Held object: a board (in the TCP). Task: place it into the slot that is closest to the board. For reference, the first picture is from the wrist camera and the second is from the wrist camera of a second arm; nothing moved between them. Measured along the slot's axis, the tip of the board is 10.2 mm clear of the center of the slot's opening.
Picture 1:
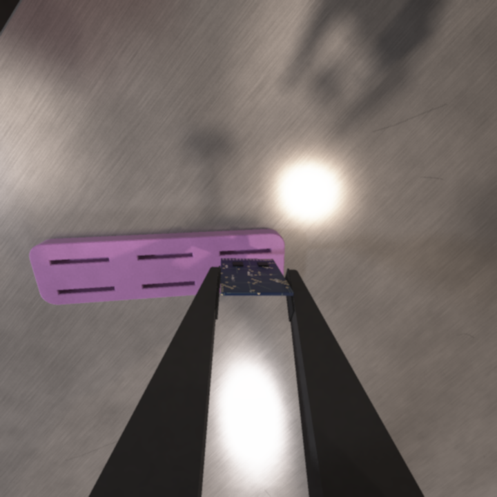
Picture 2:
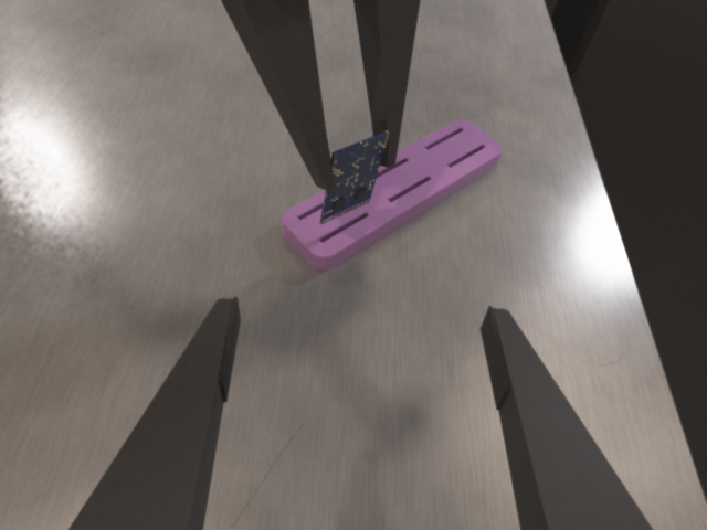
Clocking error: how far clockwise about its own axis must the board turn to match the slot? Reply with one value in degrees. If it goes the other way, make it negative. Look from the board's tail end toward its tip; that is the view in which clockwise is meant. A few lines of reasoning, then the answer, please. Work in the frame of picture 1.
Across its tip, its midline runs from (220, 259) to (272, 260)
Matched to the slot, that would run from (220, 260) to (272, 258)
So it's rolled about 4° clockwise
Answer: -4

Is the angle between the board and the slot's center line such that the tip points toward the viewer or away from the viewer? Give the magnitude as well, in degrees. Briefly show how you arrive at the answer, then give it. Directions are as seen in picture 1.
If it were straight, the board would be seen about 23° from end-on
It's seen about 18° from end-on
Its tail end leans 23 - 18 = 5° toward the viewer, so its tip points away from the viewer
Answer: 5 degrees away

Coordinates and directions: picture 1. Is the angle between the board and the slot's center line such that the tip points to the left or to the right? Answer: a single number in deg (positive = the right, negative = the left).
0
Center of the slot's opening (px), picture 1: (245, 252)
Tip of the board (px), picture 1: (247, 259)
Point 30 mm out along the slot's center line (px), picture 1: (252, 271)
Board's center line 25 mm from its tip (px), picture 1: (251, 273)
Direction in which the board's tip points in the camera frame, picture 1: [-0.09, -0.25, 0.96]
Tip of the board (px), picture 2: (345, 212)
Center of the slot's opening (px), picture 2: (344, 226)
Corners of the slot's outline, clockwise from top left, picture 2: (319, 239), (365, 212), (368, 215), (322, 242)
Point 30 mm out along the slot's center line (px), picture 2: (348, 187)
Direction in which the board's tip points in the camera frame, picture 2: [-0.16, 0.56, 0.81]
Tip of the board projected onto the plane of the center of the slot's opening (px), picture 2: (343, 225)
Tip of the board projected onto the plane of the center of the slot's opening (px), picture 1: (245, 253)
